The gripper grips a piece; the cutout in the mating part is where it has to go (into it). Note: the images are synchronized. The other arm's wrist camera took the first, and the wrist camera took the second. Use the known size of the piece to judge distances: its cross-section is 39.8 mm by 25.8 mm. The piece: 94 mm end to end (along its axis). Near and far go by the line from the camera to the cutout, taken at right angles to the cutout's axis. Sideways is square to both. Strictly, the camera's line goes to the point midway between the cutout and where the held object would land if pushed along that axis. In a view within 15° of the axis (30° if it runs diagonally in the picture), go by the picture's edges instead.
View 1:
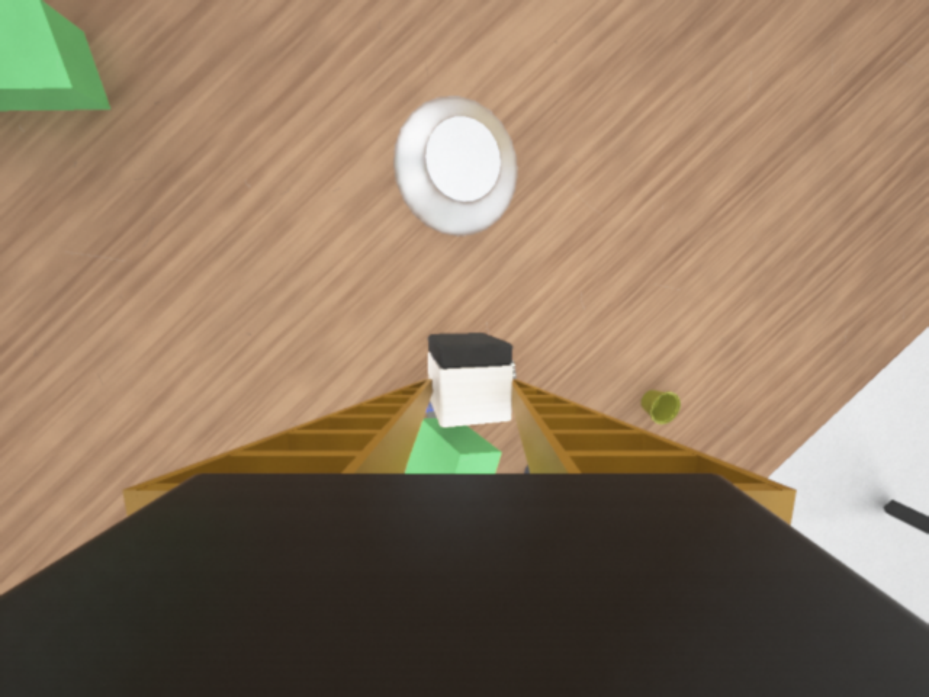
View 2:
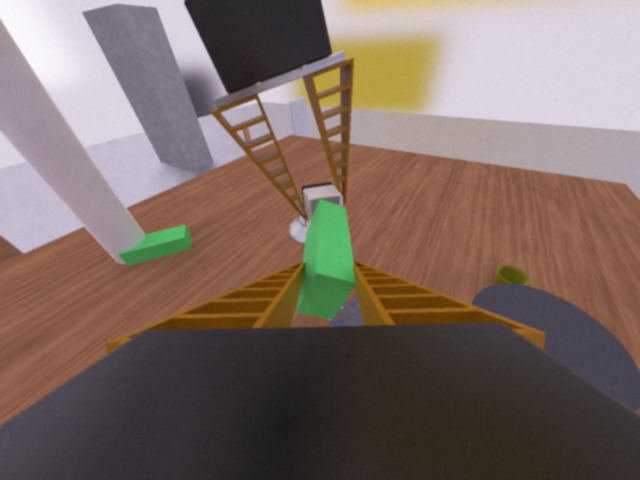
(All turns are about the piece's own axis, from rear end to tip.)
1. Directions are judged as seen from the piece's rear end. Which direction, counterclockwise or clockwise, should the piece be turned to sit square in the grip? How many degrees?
22° counterclockwise

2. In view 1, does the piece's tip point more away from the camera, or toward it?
toward

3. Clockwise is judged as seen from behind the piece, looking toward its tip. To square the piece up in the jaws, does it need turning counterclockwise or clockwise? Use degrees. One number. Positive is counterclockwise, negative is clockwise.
+22
